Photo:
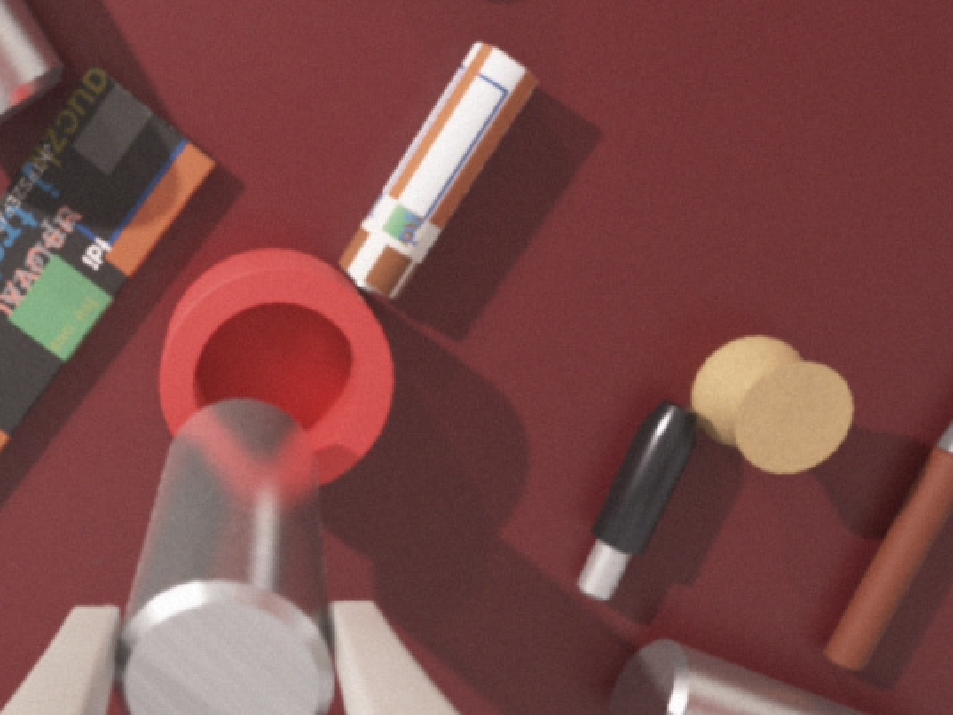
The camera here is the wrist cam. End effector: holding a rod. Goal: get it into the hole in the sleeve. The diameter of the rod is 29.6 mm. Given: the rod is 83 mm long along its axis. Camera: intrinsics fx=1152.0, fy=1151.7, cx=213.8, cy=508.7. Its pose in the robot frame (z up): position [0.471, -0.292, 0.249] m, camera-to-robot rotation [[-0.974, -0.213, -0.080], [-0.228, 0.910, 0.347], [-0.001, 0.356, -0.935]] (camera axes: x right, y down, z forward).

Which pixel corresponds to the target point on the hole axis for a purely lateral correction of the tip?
(279, 396)
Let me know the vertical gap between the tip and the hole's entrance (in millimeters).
8.1 mm
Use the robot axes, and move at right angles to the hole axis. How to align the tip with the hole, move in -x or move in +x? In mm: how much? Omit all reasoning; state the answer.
-x, 3.6 mm
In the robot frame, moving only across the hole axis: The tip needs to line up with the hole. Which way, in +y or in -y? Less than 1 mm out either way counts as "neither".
-y
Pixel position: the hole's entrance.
(277, 385)
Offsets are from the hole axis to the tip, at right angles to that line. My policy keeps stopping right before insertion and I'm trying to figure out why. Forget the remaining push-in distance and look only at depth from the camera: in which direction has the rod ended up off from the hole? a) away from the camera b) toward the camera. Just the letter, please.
a
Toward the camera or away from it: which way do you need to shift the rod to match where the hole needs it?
Toward
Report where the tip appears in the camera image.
(242, 467)
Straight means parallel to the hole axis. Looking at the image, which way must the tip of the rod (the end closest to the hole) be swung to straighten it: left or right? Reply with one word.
left
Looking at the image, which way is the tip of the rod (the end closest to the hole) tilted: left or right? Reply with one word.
right
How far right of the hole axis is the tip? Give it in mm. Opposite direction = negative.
-8.9
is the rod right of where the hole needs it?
no
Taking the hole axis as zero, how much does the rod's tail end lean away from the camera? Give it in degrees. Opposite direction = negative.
1.3
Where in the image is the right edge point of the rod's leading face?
(306, 460)
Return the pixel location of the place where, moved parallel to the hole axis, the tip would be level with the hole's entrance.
(241, 454)
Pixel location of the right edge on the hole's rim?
(360, 374)
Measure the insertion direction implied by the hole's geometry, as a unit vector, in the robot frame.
[0.00, 0.00, -1.00]
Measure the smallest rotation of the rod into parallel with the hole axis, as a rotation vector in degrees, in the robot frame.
[2, -3, 0]
